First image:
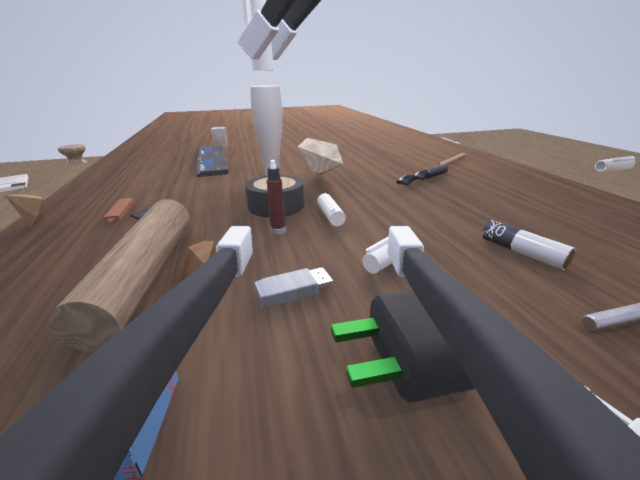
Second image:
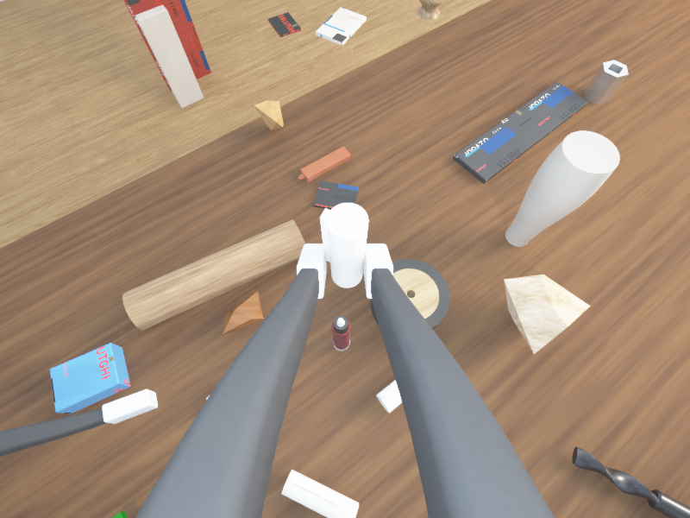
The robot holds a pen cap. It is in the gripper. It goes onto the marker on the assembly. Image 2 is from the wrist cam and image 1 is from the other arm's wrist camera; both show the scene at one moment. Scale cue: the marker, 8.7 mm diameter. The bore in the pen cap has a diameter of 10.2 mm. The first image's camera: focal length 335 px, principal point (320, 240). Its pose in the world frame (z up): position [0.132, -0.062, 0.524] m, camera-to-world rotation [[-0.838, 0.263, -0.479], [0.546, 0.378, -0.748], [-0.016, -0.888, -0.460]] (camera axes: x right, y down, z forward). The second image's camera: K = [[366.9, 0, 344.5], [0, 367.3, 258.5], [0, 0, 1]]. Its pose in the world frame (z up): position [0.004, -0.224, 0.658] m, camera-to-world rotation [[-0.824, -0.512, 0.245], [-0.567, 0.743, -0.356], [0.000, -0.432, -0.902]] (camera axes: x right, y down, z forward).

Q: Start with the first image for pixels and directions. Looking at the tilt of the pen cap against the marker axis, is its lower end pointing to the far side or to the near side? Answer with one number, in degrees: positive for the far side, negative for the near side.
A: 0

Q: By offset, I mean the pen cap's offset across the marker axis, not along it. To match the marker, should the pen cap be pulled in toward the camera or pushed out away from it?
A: Pulled in

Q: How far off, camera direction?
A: 4.4 mm too far from the camera.

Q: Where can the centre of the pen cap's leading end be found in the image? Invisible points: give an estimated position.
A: (263, 70)

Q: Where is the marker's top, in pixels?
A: (272, 160)

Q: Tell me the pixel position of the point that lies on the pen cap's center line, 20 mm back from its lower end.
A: (259, 31)

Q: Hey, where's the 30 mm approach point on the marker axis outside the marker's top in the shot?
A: (268, 113)

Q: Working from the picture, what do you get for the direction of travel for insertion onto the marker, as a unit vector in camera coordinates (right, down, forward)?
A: [0.02, 0.89, 0.46]

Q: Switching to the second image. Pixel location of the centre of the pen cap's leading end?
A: (347, 273)

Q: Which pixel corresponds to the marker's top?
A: (340, 320)

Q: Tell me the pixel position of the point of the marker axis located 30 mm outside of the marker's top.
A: (340, 301)

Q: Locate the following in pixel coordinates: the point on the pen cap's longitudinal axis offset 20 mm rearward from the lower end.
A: (347, 251)

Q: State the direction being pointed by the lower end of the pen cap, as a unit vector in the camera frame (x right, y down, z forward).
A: [0.00, 0.43, 0.90]

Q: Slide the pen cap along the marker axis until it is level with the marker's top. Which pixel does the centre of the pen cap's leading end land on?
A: (346, 313)

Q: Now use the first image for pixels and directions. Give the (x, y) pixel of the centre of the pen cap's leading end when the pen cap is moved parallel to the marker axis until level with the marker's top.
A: (270, 159)

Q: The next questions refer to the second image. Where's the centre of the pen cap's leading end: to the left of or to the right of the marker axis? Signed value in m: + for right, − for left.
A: +0.0031
